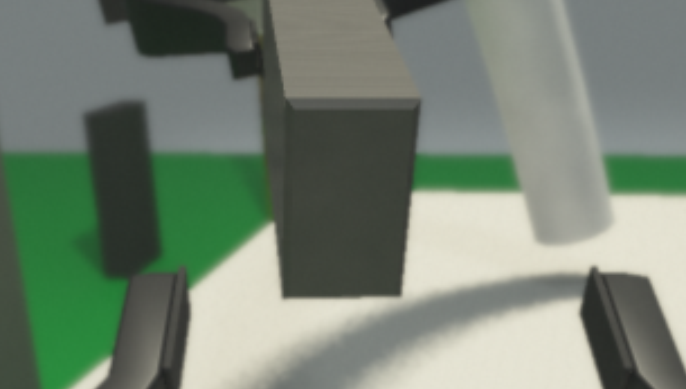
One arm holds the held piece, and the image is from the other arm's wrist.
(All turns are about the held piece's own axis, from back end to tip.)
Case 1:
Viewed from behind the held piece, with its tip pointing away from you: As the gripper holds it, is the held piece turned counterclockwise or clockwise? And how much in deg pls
counterclockwise, 12°

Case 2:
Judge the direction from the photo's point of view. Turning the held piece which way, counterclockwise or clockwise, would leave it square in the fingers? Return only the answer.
counterclockwise

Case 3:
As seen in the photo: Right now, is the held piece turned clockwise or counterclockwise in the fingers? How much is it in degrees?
clockwise, 12°

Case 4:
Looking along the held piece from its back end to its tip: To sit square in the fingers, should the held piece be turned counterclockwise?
no
